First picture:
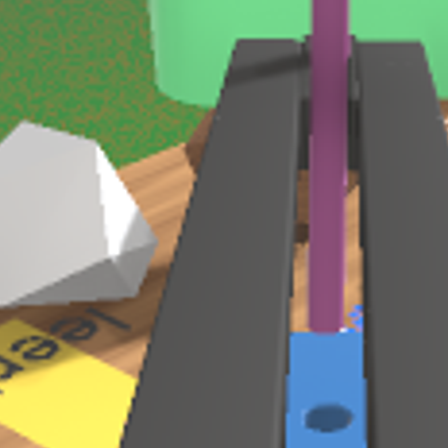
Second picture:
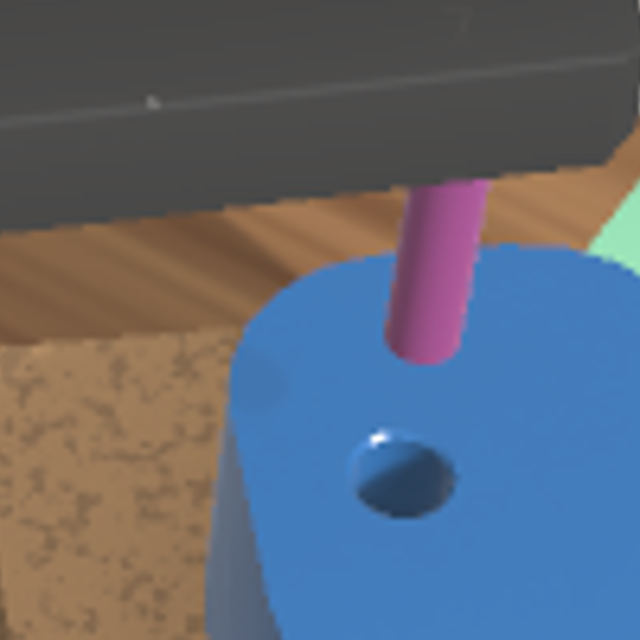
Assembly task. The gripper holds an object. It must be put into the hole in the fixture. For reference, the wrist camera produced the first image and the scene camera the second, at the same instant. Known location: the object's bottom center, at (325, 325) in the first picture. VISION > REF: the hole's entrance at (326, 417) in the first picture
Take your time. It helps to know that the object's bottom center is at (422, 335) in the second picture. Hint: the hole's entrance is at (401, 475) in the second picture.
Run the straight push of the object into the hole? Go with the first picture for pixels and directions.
Yes. It's lined up and straight, so push it straight in.
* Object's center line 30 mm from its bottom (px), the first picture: (329, 71)
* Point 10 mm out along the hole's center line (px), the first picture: (328, 339)
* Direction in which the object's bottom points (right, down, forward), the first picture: [-0.04, 0.93, 0.35]
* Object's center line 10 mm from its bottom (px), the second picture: (443, 211)
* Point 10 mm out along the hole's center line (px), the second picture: (420, 360)
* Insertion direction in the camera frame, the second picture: [-0.01, 0.58, 0.81]
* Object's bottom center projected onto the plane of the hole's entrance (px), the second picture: (398, 471)
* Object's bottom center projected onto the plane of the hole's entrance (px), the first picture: (324, 417)
